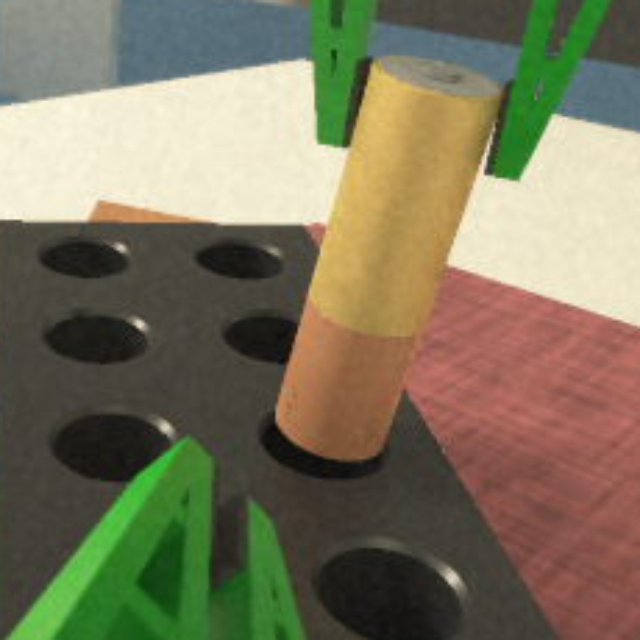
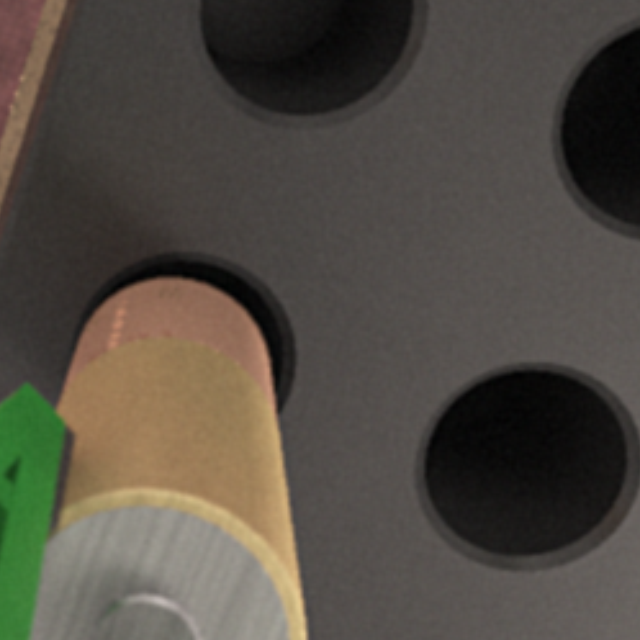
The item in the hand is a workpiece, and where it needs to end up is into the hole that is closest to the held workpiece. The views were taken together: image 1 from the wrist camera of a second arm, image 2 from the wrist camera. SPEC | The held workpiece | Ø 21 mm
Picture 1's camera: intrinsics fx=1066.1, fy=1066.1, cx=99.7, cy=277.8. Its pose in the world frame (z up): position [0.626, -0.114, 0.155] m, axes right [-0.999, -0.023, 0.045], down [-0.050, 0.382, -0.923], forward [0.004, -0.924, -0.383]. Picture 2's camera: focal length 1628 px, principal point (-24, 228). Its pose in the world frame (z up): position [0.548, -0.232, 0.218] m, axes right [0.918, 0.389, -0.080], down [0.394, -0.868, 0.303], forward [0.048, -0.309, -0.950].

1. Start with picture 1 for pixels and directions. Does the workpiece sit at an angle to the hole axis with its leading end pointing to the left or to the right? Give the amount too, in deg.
6° left
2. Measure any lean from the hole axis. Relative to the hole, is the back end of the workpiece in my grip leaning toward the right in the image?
Yes
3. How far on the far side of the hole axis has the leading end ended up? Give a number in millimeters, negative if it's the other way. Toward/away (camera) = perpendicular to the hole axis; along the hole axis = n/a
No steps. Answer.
1.4
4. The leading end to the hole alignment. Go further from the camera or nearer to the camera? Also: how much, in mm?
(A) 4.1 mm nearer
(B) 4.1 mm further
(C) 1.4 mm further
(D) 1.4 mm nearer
D
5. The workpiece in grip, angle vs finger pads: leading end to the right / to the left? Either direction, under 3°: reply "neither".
left
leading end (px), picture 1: (328, 427)
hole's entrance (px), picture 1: (322, 440)
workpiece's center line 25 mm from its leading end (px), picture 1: (363, 315)
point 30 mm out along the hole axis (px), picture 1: (347, 301)
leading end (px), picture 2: (171, 372)
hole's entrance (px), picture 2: (183, 360)
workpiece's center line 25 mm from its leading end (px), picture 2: (164, 440)
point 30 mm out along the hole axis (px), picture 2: (204, 463)
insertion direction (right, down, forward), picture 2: [0.06, -0.24, 0.97]
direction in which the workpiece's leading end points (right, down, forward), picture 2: [0.14, -0.17, 0.98]
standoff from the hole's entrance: 2.1 mm
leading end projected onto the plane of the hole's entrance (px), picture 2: (170, 366)
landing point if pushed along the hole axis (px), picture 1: (327, 436)
